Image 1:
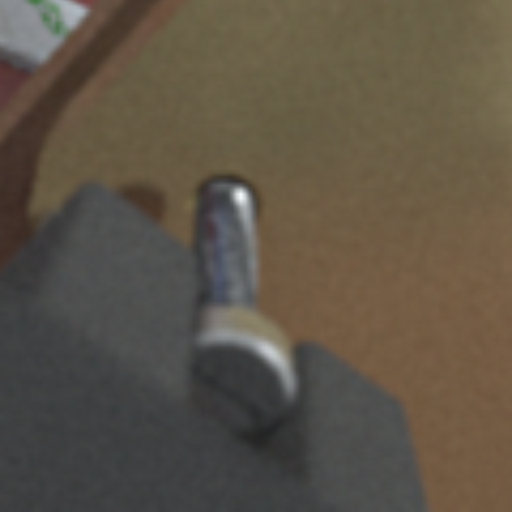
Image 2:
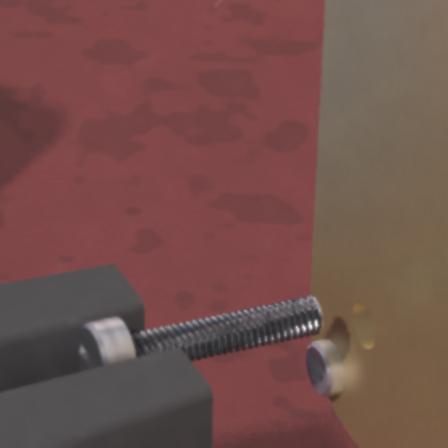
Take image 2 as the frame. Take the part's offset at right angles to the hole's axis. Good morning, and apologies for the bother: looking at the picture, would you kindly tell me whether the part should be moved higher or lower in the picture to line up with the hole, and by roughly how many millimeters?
Lower, by 2 mm
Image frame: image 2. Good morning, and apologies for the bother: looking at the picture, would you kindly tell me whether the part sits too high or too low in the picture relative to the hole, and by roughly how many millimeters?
Too high, by 2 mm
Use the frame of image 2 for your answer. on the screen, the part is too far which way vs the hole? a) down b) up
b
